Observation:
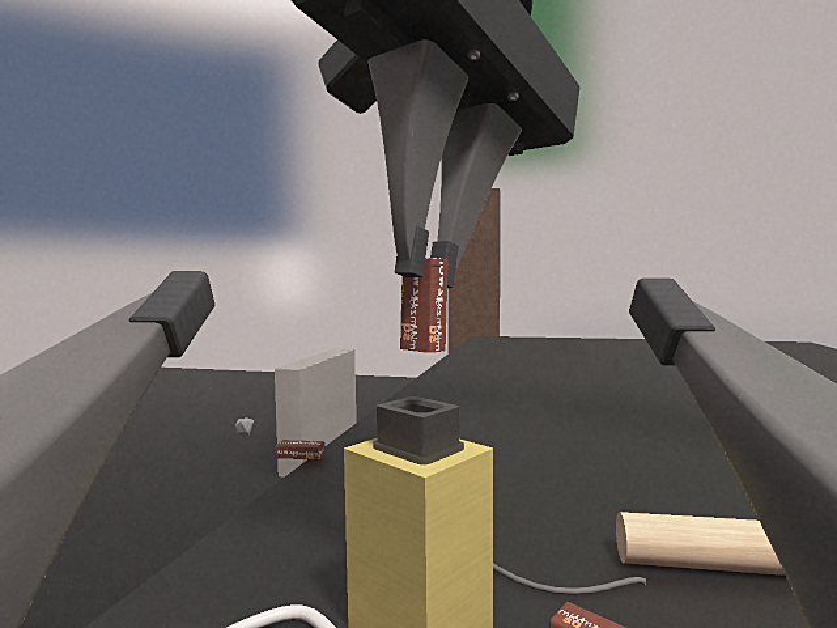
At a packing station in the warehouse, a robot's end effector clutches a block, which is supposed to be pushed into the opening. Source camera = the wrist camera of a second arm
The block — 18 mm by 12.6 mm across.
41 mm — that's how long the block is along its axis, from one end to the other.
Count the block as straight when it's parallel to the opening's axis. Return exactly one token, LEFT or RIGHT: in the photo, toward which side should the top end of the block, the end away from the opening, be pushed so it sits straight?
LEFT
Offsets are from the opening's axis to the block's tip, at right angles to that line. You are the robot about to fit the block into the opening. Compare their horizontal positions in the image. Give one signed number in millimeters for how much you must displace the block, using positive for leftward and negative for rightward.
+2.6 mm
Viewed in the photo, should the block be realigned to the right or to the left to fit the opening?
Left
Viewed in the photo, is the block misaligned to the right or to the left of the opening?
Right
